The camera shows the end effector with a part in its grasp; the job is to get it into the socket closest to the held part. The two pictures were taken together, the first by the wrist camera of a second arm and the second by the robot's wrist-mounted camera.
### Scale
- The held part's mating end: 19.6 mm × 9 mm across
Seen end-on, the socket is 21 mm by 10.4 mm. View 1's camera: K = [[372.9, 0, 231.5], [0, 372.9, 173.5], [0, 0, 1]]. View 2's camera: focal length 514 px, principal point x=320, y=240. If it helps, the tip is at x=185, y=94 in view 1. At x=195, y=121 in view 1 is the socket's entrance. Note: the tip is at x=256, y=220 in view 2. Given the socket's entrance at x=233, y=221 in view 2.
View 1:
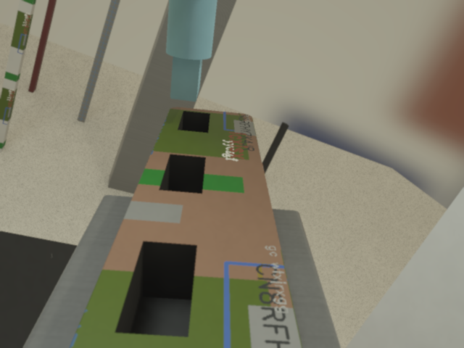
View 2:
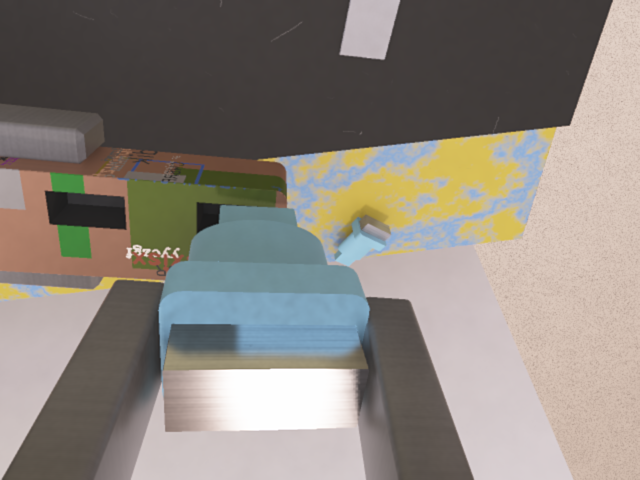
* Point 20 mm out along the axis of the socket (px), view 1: x=198, y=64
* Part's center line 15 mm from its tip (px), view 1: x=189, y=52
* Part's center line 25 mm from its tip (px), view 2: x=259, y=270
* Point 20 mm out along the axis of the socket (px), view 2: x=227, y=256
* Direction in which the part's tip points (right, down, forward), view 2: [-0.13, -0.49, 0.86]
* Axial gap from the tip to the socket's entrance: 7.4 mm
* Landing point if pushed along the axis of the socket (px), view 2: x=257, y=209
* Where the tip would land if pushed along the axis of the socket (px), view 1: x=184, y=114

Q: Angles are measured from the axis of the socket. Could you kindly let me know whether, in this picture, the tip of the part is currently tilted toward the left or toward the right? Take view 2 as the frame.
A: The tip is tilted toward the left.

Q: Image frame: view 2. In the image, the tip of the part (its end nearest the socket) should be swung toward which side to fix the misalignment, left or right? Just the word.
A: right

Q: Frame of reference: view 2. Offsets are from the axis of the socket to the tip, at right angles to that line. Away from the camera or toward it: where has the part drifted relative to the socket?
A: Toward it

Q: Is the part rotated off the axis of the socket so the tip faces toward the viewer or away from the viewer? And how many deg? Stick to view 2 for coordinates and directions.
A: 1° toward

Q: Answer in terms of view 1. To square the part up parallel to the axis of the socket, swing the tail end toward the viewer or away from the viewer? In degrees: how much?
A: 4° toward

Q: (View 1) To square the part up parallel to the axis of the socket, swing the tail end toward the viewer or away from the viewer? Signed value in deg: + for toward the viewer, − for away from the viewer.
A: 4
